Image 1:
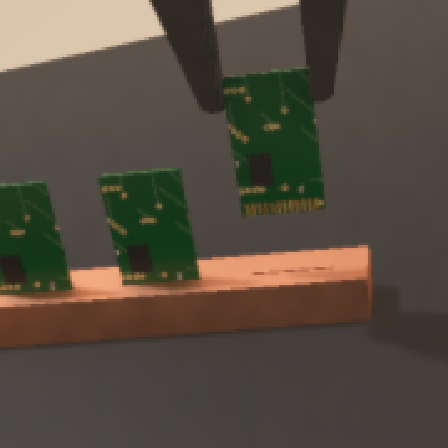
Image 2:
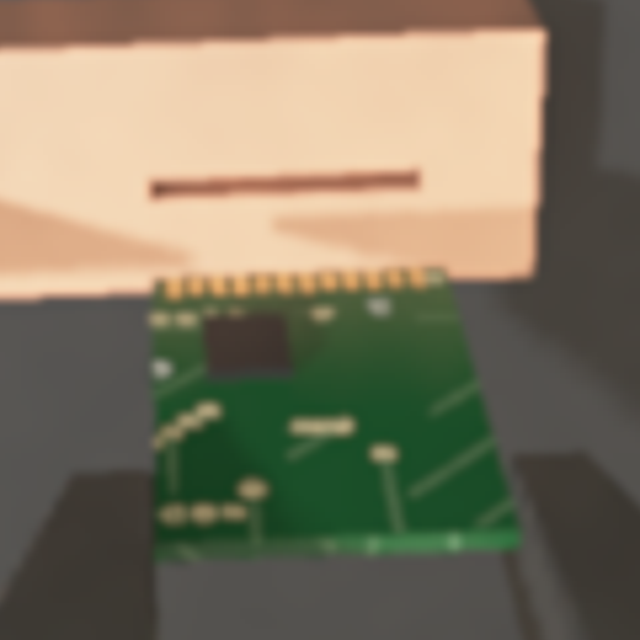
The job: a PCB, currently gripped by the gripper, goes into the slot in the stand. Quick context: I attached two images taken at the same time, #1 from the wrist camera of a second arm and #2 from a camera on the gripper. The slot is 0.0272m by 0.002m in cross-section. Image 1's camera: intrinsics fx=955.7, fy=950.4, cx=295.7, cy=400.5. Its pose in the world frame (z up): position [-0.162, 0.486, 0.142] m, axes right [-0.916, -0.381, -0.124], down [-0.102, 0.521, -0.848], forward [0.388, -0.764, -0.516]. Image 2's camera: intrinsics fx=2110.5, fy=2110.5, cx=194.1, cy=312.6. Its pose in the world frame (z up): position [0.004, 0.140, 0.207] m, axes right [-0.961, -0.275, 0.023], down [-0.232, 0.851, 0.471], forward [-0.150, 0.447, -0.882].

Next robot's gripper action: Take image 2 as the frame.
It's lined up and straight, so push it straight in.
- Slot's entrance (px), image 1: (292, 270)
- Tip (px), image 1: (284, 212)
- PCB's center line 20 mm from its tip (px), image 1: (275, 151)
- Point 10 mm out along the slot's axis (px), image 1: (288, 242)
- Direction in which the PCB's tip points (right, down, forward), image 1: [0.12, 0.85, 0.51]
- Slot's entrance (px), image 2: (284, 185)
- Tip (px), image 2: (298, 278)
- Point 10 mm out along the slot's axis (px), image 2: (291, 229)
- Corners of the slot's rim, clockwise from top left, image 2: (148, 182), (420, 171), (420, 189), (149, 200)
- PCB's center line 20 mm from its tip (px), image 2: (314, 385)
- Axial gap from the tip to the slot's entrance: 20 mm
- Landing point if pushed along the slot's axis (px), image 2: (285, 185)
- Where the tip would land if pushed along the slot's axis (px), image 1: (292, 270)
